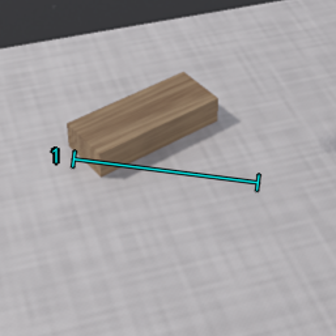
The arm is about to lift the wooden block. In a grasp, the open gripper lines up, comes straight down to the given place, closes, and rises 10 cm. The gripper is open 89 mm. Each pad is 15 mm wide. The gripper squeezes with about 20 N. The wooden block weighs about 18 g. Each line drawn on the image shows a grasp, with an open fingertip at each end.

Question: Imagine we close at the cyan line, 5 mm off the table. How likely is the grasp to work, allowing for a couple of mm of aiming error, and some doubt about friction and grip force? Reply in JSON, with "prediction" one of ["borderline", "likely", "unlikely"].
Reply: {"prediction": "unlikely"}
